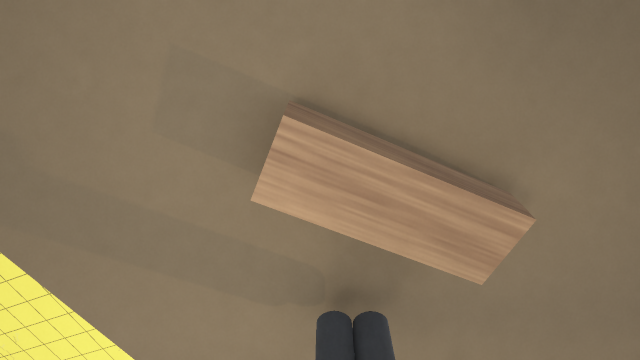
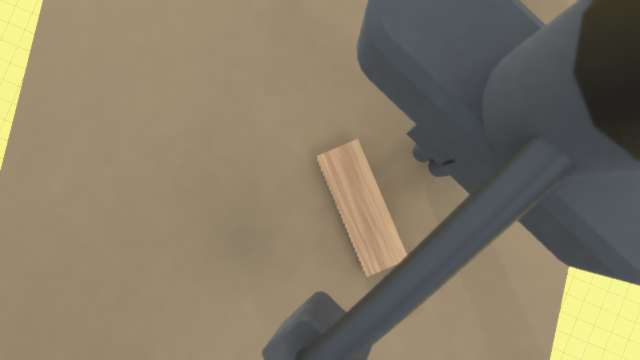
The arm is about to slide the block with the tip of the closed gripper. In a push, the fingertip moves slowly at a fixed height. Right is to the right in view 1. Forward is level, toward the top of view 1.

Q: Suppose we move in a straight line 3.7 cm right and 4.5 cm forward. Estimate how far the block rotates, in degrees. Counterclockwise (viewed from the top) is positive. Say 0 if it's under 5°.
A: 30
